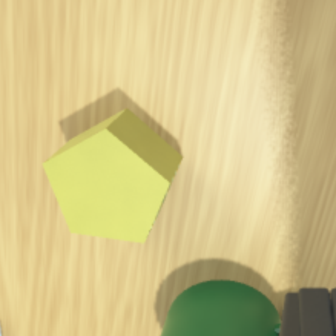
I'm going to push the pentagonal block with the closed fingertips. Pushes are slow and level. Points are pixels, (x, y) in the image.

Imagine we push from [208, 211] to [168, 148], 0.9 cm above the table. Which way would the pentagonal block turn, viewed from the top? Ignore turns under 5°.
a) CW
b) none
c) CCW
c

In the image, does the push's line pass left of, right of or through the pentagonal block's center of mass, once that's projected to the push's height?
Right of it

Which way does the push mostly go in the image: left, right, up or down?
up
